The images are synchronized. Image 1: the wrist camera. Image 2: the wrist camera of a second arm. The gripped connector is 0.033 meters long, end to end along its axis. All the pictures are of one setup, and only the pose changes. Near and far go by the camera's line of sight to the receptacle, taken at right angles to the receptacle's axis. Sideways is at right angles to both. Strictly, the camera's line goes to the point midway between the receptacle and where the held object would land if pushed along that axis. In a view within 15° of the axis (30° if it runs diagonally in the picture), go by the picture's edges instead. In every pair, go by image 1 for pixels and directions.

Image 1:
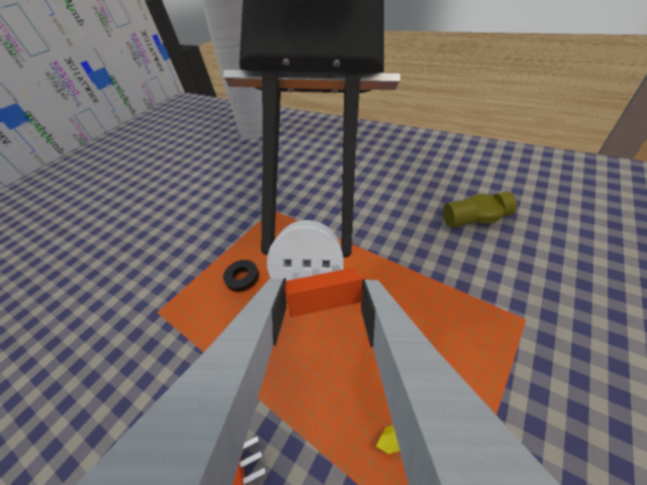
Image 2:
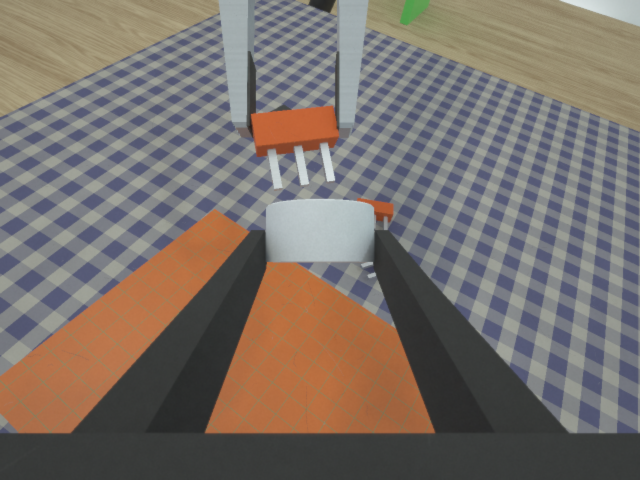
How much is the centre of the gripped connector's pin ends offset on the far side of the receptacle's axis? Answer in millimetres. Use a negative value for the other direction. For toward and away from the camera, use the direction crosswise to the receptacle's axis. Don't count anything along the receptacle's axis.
0.5
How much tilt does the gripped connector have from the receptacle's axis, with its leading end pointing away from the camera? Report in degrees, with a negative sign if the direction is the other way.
-2
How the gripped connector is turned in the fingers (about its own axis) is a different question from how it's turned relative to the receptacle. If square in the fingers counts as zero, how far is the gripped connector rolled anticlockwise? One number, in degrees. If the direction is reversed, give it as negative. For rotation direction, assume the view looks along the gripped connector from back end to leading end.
8
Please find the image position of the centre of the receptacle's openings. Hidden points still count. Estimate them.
(306,264)
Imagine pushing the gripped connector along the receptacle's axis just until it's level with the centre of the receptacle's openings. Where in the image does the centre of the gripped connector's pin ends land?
(316,266)
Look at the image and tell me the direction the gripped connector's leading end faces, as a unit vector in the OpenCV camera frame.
[-0.18, -0.30, 0.94]

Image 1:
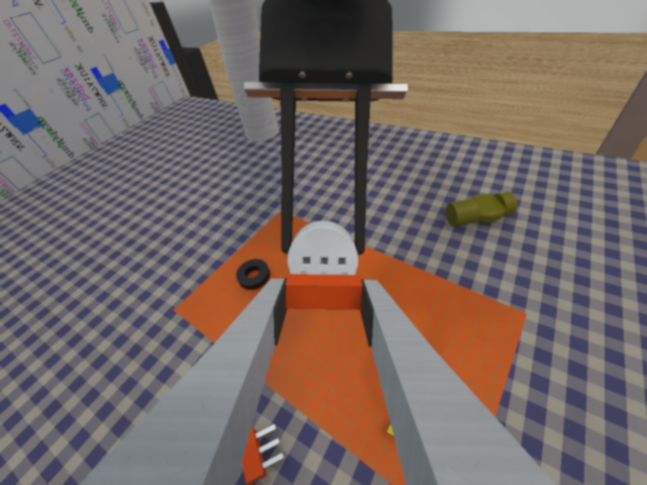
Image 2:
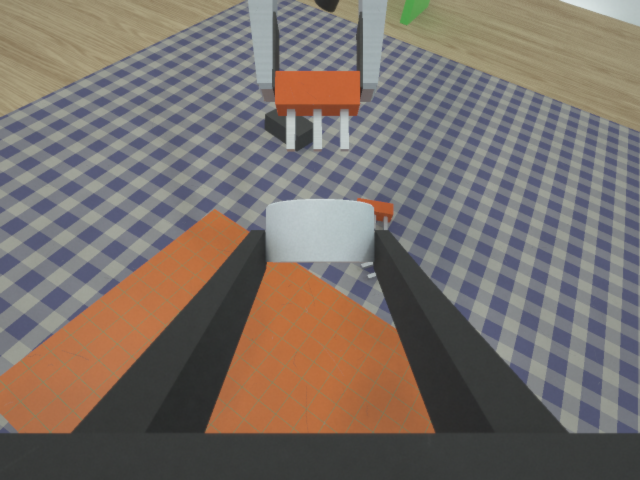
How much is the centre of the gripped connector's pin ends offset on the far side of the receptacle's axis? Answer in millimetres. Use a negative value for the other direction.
0.0
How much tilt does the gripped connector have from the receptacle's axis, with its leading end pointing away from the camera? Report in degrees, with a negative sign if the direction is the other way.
0
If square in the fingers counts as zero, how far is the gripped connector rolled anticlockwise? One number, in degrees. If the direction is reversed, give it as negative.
0
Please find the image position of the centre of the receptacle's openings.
(324,261)
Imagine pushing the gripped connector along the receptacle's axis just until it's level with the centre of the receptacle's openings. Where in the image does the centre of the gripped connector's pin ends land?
(324,261)
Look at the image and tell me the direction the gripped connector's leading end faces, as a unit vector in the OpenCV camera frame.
[0.01, -0.23, 0.97]

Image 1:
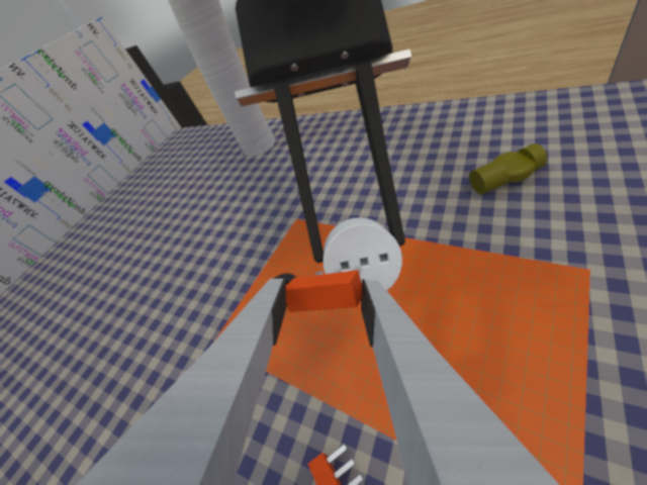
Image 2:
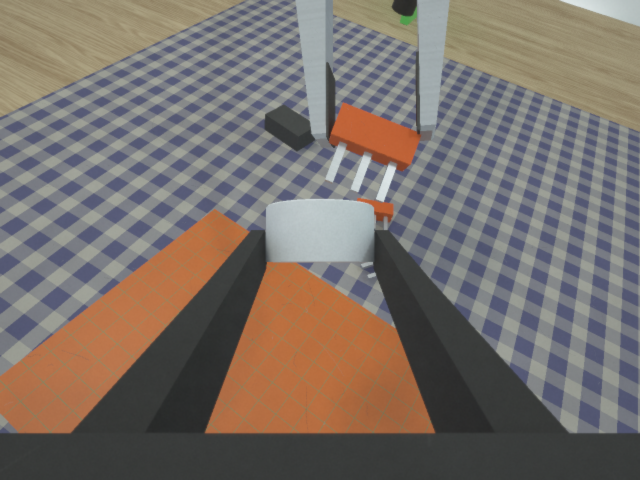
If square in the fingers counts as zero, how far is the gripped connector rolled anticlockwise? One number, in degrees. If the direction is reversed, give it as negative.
17
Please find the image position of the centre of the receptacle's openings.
(364,262)
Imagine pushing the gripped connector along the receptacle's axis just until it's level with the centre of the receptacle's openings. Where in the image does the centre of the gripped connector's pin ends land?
(338,267)
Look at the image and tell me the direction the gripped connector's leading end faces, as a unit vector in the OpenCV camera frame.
[0.35, -0.30, 0.89]

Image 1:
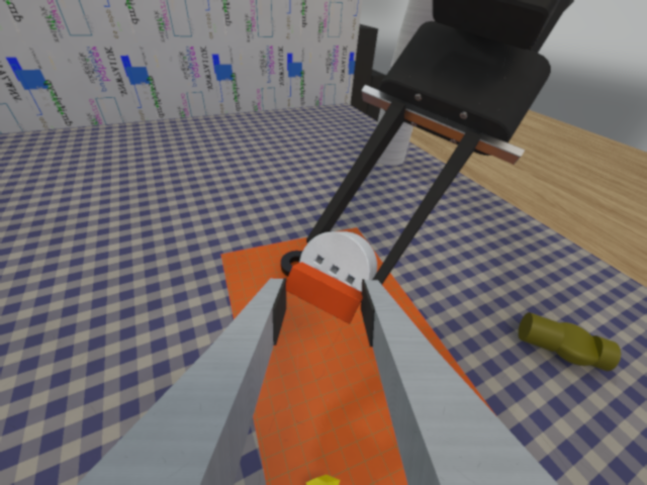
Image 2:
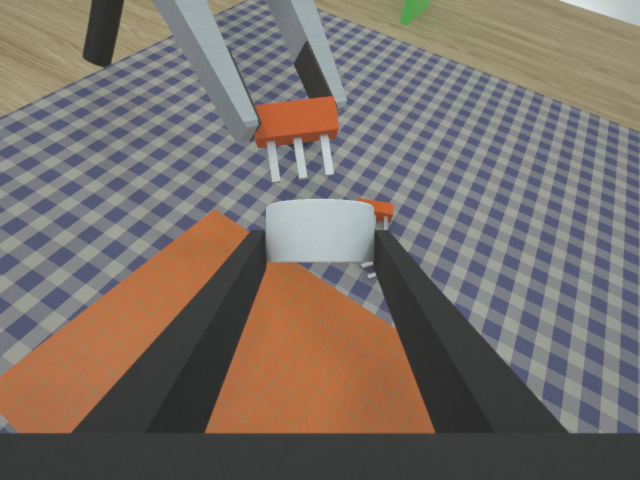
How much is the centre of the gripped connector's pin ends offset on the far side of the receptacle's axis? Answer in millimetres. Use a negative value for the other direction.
-3.0
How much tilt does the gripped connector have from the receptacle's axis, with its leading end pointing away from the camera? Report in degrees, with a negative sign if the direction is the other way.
6
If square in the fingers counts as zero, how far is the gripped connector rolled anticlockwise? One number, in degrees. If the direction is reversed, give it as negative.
-23
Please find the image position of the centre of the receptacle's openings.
(333,269)
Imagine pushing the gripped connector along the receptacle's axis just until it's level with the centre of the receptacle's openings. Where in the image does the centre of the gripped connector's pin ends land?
(341,276)
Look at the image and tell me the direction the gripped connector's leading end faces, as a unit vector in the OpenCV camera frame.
[0.24, -0.10, 0.97]
